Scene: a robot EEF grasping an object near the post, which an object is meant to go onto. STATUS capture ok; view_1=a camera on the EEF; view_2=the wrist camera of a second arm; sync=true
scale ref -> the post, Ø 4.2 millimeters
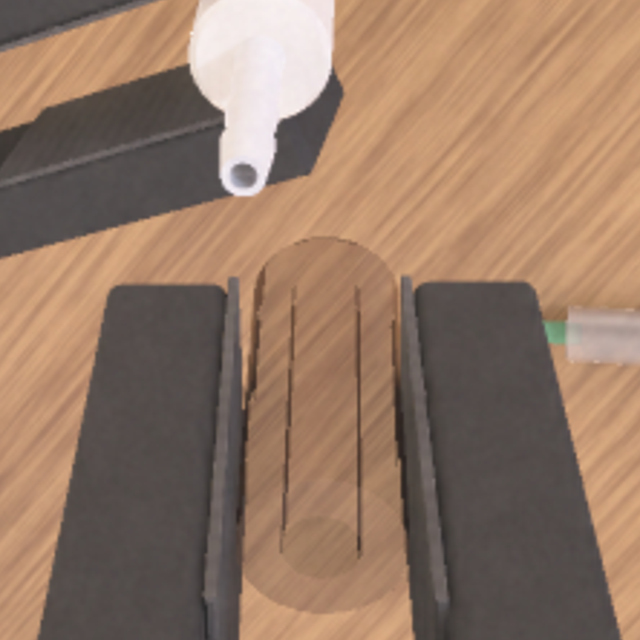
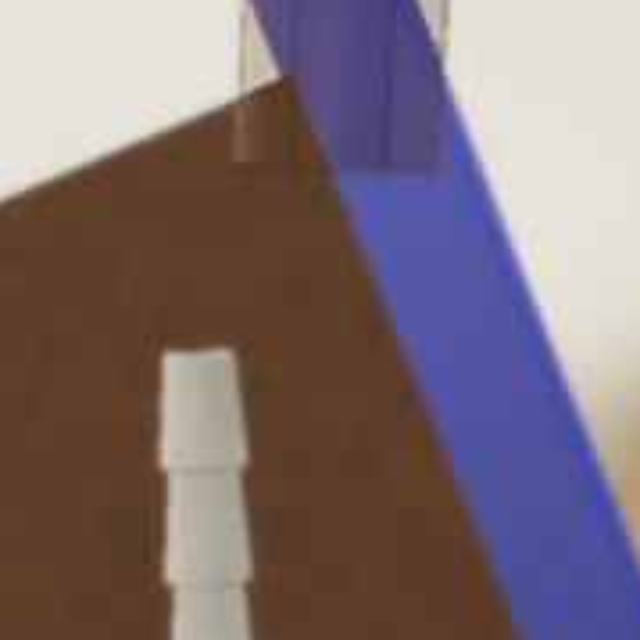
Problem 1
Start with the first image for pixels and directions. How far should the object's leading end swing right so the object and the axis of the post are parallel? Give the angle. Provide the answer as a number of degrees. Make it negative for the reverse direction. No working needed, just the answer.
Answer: 1
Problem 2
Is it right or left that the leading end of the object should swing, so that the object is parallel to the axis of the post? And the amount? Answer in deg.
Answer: 1 degree right
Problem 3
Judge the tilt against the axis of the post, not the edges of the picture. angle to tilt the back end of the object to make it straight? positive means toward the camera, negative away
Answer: +5°
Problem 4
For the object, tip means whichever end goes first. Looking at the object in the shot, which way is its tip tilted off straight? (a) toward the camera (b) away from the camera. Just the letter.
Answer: a
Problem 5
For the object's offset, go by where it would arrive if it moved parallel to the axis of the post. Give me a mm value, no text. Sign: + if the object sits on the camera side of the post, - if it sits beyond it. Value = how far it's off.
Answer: -4.6
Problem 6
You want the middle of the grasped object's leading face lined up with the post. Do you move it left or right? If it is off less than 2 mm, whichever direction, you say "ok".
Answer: left
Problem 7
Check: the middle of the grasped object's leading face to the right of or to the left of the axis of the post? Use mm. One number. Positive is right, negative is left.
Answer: 6.5
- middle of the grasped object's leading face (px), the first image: (325, 295)
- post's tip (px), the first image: (243, 176)
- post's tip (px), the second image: (199, 353)
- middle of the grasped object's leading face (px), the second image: (336, 173)
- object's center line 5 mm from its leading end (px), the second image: (341, 66)
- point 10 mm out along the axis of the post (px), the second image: (190, 139)
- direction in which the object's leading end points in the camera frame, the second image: [-0.03, 0.98, 0.21]
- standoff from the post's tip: 8.2 mm
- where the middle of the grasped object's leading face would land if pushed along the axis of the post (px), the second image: (341, 342)
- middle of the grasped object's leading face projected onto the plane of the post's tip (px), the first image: (328, 239)
